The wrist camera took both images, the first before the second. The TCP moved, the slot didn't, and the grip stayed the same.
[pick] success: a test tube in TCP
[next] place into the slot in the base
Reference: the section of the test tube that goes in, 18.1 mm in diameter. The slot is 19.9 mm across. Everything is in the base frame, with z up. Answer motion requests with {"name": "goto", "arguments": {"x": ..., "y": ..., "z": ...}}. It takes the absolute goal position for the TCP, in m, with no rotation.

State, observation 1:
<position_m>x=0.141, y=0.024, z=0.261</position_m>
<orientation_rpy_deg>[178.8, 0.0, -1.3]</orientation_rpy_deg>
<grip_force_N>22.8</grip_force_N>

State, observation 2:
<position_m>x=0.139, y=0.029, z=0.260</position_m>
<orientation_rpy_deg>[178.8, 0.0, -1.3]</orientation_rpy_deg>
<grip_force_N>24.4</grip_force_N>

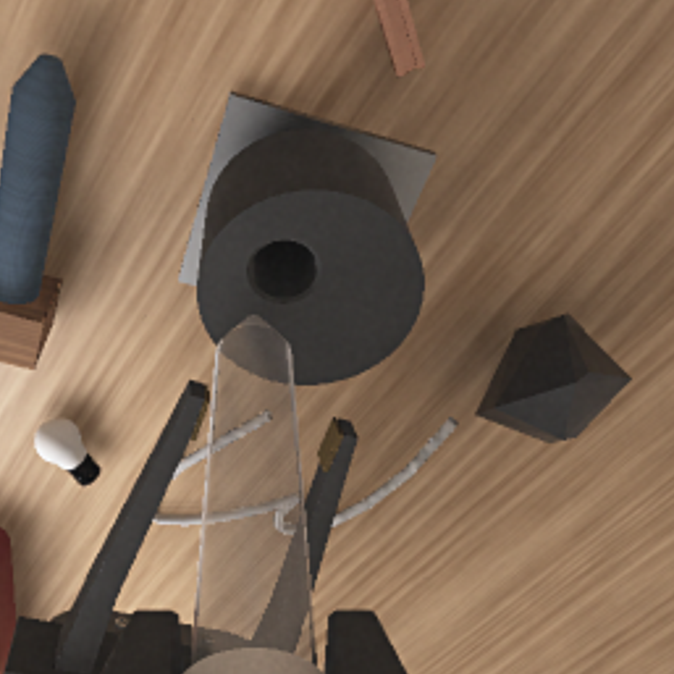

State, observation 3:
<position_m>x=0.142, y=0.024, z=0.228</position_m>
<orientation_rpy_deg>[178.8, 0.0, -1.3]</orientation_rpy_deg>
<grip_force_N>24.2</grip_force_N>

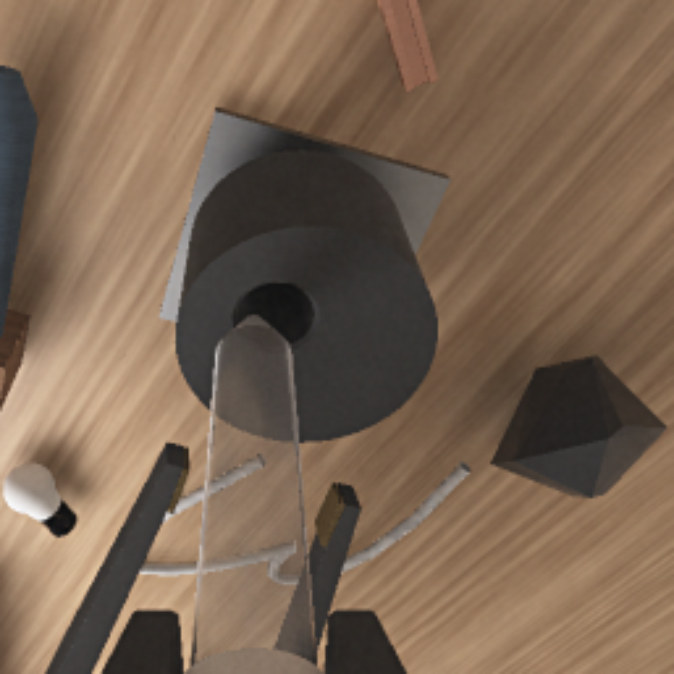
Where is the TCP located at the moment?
x=0.142, y=0.024, z=0.228
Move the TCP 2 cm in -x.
{"name": "goto", "arguments": {"x": 0.122, "y": 0.024, "z": 0.228}}
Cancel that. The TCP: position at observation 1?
x=0.141, y=0.024, z=0.261
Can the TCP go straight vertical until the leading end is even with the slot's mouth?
{"name": "goto", "arguments": {"x": 0.142, "y": 0.024, "z": 0.226}}
